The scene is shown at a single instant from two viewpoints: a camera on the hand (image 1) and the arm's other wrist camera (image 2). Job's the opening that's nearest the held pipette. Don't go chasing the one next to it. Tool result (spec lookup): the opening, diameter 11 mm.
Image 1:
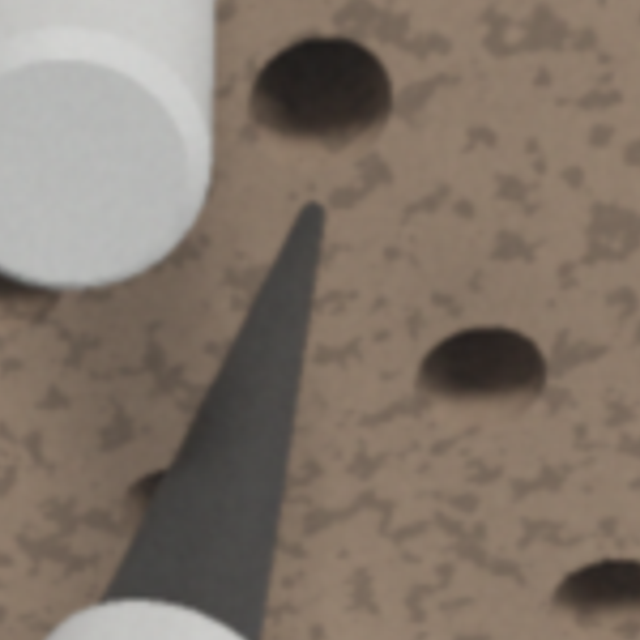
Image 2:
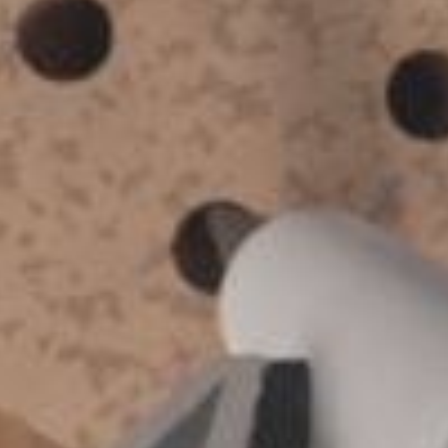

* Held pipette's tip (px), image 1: [312, 214]
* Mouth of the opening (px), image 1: [319, 104]
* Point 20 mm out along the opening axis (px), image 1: [327, 250]
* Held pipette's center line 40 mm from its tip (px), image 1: [209, 533]
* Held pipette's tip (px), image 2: [216, 215]
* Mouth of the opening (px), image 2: [219, 248]
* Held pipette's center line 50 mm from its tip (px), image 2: [301, 290]
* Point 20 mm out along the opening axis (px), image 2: [209, 267]
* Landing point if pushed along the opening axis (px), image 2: [220, 209]
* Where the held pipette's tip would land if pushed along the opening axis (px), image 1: [310, 155]

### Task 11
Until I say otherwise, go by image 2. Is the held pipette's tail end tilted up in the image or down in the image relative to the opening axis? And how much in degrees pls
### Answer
Down, 2°

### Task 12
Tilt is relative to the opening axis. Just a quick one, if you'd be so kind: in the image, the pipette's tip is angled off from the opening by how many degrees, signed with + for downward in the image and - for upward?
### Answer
-2°

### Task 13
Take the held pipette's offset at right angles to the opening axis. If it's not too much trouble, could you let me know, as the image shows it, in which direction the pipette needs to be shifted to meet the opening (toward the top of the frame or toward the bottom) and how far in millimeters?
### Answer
Toward the bottom of the frame, 4.3 mm

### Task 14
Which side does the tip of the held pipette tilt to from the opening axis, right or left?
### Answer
Left
